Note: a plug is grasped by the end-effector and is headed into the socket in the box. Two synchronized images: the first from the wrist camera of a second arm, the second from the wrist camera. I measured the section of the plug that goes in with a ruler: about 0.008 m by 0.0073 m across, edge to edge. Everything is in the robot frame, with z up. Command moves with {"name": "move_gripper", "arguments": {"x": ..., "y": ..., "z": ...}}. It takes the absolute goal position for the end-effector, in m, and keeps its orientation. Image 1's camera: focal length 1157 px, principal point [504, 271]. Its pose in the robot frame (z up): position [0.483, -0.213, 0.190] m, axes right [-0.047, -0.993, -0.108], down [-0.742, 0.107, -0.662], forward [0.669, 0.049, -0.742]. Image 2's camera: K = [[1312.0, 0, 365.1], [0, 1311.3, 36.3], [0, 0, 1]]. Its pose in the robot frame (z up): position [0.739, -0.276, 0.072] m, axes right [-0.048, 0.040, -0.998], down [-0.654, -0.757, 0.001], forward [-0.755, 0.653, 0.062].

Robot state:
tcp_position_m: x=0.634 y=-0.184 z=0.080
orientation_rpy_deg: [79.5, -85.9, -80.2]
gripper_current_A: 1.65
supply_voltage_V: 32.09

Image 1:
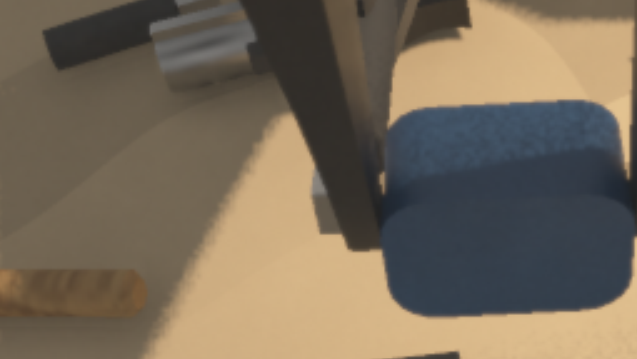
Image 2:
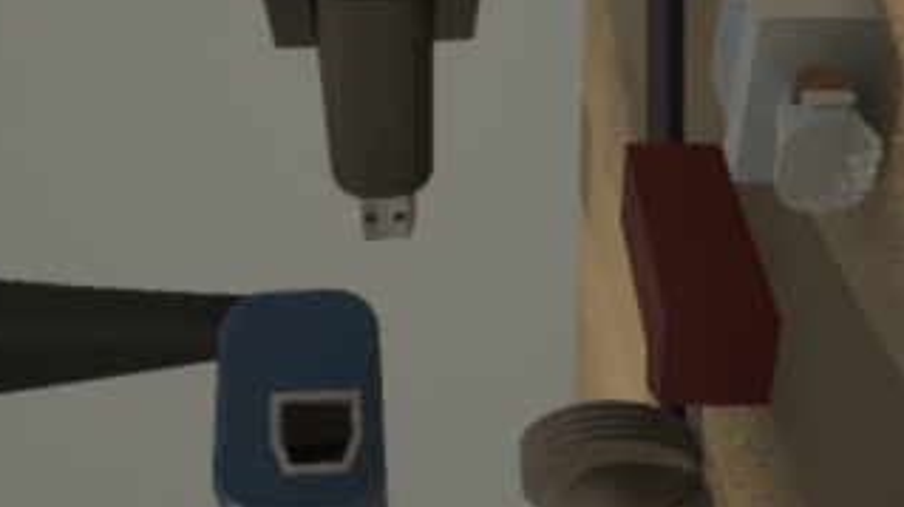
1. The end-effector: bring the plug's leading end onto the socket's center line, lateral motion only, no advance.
{"name": "move_gripper", "arguments": {"x": 0.634, "y": -0.212, "z": 0.087}}
